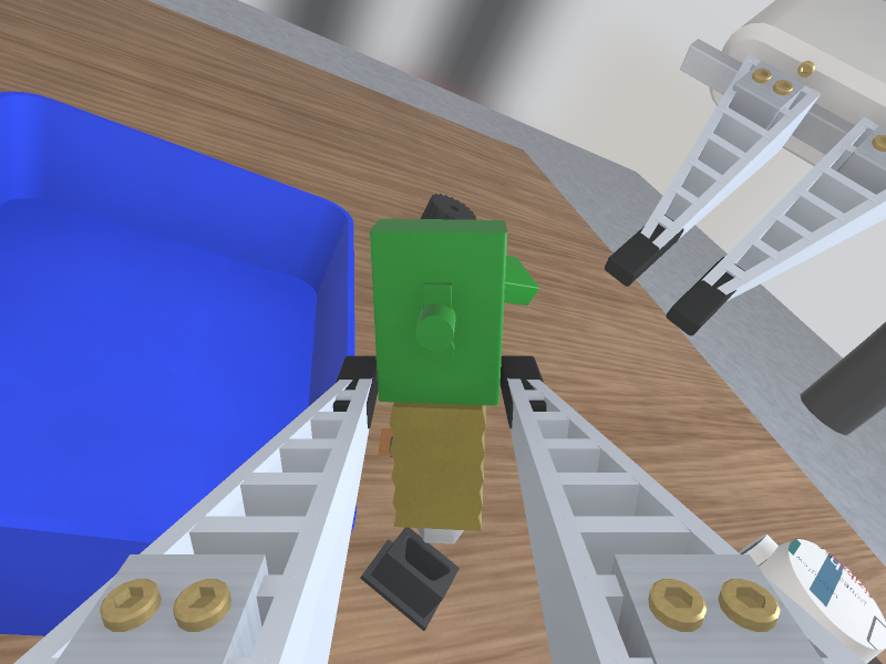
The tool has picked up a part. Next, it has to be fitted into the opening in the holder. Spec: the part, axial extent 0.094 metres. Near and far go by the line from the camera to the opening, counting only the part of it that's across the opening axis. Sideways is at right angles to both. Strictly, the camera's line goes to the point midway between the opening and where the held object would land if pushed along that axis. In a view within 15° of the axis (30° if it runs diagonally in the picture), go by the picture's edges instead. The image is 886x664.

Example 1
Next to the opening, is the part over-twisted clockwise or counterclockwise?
counterclockwise
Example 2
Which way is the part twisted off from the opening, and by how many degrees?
Counterclockwise, 20°
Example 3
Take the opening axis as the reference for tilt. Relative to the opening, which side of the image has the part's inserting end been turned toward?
Right
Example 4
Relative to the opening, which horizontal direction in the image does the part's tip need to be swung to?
Left
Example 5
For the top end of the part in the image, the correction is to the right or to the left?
right
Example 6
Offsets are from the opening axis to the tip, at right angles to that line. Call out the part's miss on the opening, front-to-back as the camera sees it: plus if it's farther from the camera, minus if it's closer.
+6.3 mm
